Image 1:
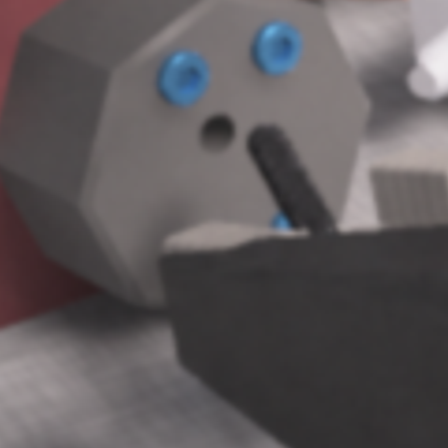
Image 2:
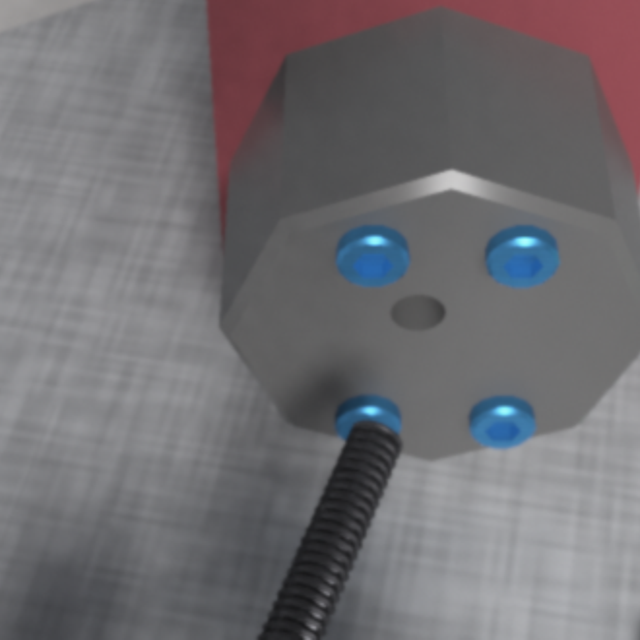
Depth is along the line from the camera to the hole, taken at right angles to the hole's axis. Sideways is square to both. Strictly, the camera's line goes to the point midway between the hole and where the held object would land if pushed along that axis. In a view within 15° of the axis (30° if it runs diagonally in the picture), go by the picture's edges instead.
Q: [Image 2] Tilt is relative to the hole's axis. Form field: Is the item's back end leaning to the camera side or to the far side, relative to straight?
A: The back end leans 3° to the far side.

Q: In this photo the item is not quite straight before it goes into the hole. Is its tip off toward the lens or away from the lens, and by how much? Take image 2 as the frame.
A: Toward the lens, 3°

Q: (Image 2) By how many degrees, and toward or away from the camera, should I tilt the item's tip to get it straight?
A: 3 degrees, away from the camera.

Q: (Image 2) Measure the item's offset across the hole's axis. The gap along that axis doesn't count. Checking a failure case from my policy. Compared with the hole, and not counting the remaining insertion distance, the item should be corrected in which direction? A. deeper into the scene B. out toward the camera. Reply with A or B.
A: A

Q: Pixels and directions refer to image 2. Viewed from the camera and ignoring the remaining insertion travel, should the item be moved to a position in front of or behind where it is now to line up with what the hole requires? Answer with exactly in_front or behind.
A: behind

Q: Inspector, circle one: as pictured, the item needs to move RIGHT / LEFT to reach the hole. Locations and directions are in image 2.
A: Right

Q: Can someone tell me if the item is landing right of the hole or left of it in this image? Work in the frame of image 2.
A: It's landing left of it.

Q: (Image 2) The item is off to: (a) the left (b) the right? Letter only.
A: a

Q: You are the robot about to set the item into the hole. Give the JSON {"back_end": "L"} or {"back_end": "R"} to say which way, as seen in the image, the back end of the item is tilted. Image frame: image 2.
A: {"back_end": "L"}
